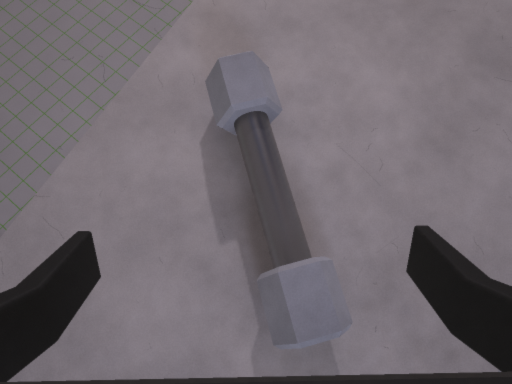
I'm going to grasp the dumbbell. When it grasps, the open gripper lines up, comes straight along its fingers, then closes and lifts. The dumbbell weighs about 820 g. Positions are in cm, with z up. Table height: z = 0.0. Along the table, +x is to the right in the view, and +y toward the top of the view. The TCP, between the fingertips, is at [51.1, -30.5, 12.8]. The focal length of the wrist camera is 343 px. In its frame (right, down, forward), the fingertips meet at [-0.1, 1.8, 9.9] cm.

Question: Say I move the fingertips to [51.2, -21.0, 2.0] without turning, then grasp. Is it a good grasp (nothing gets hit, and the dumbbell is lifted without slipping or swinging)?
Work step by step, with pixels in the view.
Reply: Open fingertips: [189, 135] and [323, 133]
Their height above the table: 2.0 cm
Way in: clear.
The fingers overlap it by 2.2 cm from their tips.
Width at the pads: 2.7 cm
Once gripped, the pads press on it about 20° from head-on.
Weight: about 820 g
Center of mass: [270, 188]
That's more twist than the pads can resist.
Answer: No
